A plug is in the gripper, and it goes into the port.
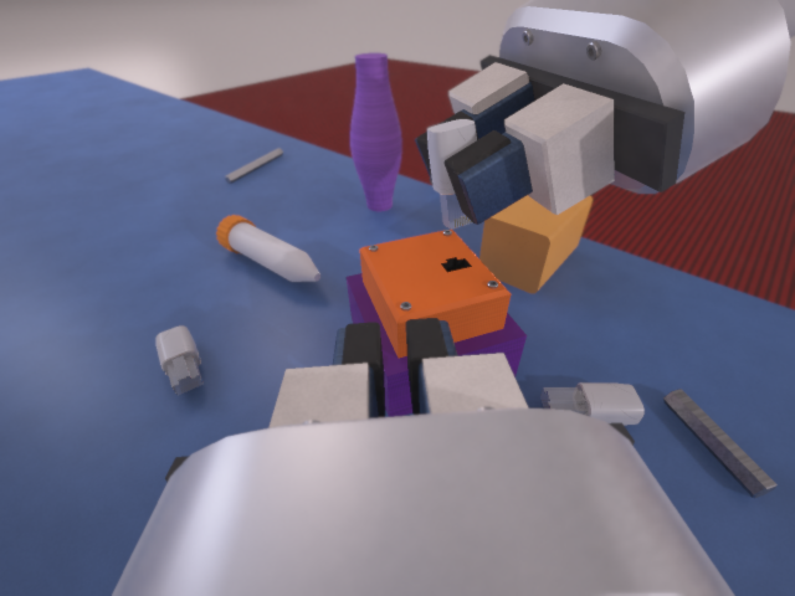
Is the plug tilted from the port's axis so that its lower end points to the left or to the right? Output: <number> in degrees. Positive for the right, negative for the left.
10
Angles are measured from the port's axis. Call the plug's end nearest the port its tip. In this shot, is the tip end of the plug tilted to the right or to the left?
It's tilted to the right.
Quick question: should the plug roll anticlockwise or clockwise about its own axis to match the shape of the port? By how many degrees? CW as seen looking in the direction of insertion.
0°
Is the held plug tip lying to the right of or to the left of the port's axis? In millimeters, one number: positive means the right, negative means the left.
-0.1
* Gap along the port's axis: 20.6 mm
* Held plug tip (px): (460, 223)
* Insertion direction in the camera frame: [0.02, 0.76, 0.65]
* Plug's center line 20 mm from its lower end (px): (455, 173)
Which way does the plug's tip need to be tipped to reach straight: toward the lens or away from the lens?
Away from the lens, by 4°.
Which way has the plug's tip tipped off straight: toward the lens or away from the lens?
Toward the lens, by 4°.
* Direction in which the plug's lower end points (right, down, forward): [0.18, 0.81, 0.56]
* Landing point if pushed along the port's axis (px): (456, 265)
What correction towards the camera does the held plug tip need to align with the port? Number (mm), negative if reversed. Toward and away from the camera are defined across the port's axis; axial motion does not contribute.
-0.1
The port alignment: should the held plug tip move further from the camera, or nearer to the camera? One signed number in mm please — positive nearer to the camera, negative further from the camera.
-0.1
